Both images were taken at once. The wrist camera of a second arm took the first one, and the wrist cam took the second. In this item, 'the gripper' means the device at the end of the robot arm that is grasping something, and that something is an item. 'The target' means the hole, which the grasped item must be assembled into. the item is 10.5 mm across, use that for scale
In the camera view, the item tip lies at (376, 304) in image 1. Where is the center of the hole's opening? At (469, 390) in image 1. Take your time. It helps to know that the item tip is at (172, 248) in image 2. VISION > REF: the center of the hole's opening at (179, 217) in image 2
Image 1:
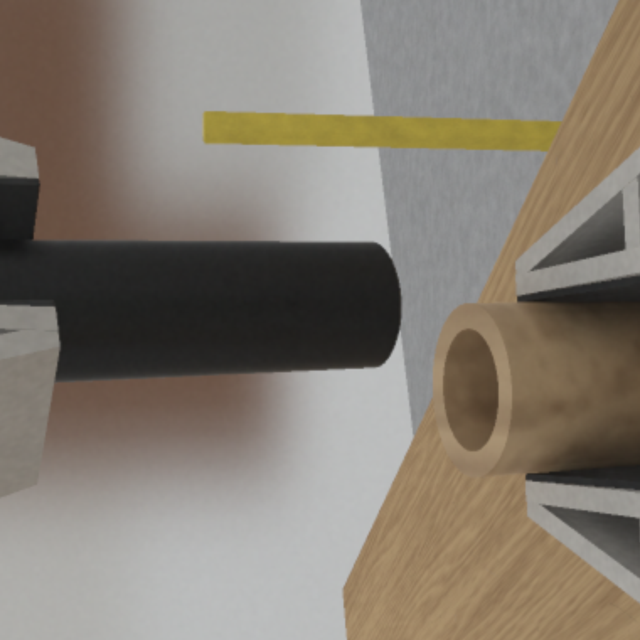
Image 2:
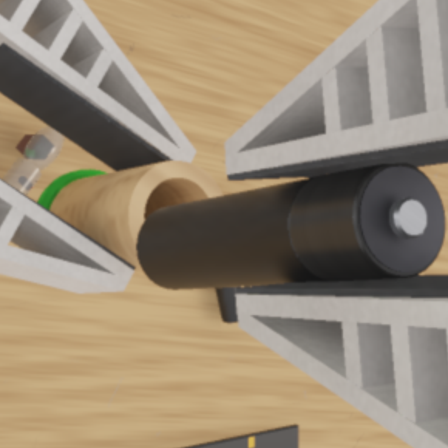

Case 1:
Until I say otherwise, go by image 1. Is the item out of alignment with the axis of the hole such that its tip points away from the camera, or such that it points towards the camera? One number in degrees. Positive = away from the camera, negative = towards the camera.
2
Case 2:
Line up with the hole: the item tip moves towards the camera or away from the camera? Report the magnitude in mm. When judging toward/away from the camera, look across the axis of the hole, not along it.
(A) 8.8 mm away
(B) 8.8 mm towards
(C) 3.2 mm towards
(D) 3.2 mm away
D
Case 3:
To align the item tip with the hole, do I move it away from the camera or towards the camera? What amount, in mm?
Away, 3.2 mm
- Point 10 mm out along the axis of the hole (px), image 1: (365, 394)
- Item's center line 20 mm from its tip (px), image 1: (137, 309)
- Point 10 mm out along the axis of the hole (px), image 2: (218, 213)
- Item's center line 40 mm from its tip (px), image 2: (374, 222)
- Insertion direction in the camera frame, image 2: [-0.45, 0.09, 0.89]
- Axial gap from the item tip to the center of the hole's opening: 10.1 mm
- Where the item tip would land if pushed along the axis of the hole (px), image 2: (135, 250)
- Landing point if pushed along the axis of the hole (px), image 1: (484, 303)
